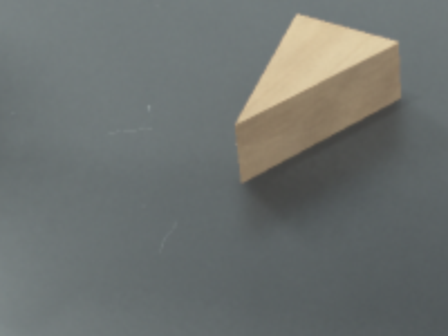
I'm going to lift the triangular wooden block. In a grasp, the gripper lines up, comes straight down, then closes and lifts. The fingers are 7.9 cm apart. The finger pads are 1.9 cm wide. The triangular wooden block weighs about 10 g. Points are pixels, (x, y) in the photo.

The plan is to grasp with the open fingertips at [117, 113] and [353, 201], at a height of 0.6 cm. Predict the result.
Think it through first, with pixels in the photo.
Way in: clear.
The fingers overlap it by 1.2 cm from their tips.
Width at the pads: 0.5 cm
Once gripped, the pads press on it about 15° from head-on.
Weight: about 10 g
Center of mass: [314, 86], 3.1 cm horizontally from the middle of where it's gripped
The pads can hold that.
Answer: It's held firmly, and lifts cleanly.
